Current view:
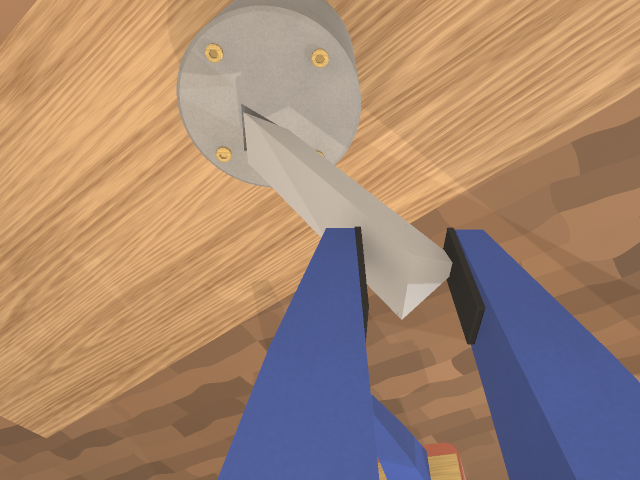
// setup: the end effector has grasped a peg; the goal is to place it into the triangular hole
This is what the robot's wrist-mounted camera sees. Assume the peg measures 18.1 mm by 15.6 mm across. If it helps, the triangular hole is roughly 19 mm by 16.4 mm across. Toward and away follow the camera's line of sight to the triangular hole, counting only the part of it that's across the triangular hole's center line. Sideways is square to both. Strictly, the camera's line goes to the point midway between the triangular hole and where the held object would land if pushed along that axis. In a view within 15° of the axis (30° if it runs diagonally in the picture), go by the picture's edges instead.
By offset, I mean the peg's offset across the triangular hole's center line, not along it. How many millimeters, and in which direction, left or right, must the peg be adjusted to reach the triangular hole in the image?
2 mm, left
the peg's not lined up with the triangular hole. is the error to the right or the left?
to the right
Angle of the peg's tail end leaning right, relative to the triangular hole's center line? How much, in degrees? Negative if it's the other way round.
29
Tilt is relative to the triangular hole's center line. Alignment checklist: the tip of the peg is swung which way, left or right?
left
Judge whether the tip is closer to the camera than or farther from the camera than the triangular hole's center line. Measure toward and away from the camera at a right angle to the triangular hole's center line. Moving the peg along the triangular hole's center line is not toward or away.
closer
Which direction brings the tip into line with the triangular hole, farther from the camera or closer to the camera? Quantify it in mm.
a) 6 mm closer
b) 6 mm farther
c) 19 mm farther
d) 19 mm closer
b
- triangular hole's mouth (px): (257, 128)
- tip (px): (260, 135)
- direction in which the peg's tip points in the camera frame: [-0.52, -0.52, 0.68]
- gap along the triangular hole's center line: 17 mm
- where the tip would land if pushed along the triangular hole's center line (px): (266, 116)
